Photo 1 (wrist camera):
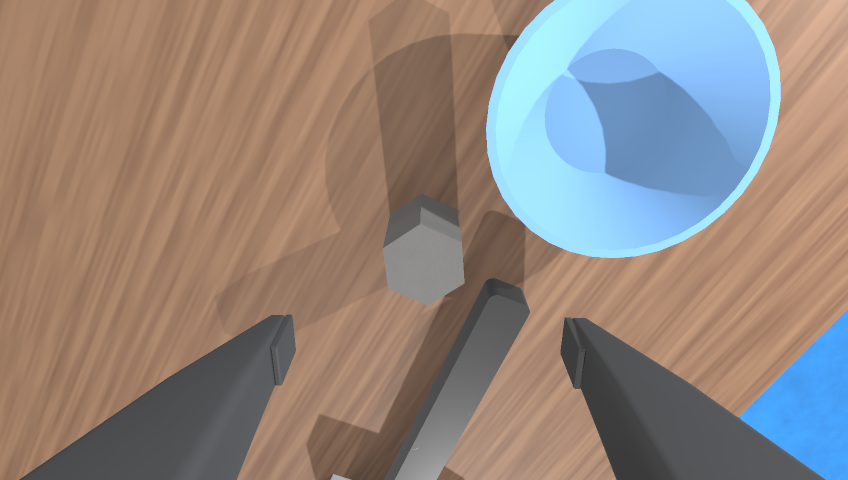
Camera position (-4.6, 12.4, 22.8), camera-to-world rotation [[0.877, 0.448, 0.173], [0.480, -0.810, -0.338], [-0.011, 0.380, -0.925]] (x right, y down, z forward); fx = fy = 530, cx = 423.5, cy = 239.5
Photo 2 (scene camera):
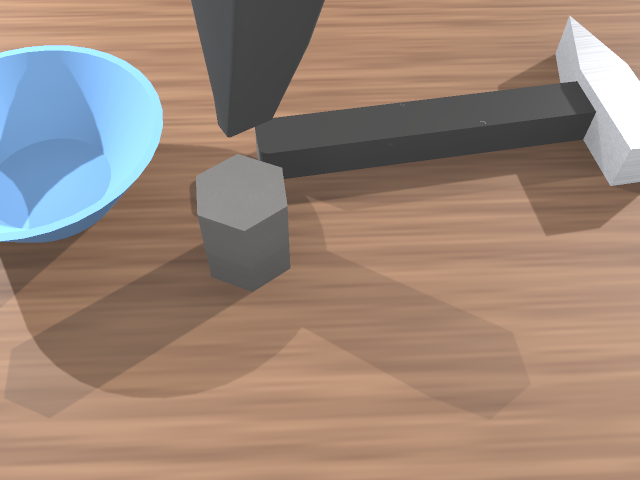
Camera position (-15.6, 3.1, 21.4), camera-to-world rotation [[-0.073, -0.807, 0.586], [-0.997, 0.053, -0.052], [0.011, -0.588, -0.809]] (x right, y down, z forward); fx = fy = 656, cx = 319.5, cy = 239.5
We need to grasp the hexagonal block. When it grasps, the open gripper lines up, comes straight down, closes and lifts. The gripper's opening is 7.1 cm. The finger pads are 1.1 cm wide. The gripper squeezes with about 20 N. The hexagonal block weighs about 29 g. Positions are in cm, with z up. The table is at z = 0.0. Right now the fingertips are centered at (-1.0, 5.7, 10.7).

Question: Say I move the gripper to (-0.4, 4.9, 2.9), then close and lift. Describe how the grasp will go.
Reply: It's held firmly, and lifts cleanly.
